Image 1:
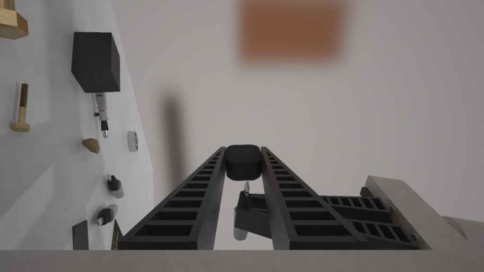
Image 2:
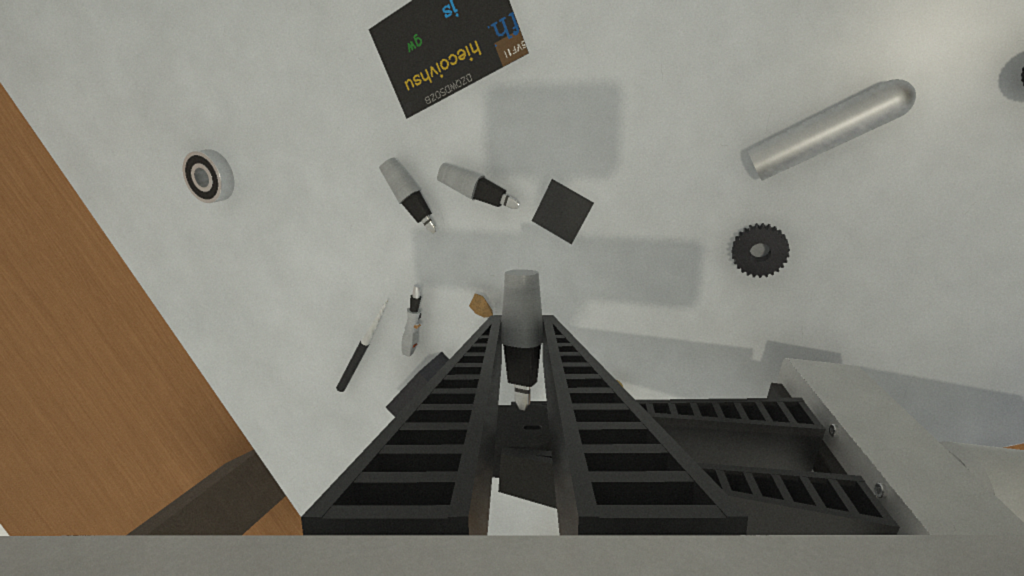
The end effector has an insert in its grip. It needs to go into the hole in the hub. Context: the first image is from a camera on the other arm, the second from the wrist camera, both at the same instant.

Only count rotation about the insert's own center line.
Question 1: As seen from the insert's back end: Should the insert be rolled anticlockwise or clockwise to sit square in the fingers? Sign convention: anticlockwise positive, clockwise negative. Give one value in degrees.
27
